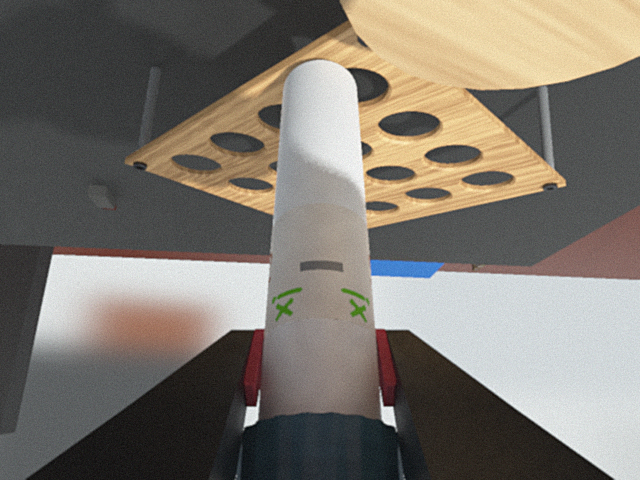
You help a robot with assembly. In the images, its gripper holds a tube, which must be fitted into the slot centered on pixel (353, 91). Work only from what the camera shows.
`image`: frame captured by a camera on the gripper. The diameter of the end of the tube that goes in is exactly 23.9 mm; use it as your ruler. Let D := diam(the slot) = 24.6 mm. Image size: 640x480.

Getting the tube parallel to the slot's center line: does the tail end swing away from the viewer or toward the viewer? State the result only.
Away
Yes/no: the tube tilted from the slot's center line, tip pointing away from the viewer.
Yes
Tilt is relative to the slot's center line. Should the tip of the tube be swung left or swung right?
It should be swung right.
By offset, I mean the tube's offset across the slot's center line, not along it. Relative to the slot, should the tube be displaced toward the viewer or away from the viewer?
Away from the viewer
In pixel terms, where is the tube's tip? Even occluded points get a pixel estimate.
[320, 91]
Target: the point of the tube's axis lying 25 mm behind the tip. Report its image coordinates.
[320, 142]
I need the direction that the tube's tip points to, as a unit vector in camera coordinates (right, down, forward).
[0.00, -0.79, 0.61]
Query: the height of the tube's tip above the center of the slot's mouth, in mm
6 mm
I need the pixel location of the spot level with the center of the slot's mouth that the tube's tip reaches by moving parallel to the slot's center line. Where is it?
[320, 75]
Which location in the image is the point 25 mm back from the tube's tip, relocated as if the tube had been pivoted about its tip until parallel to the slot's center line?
[315, 161]
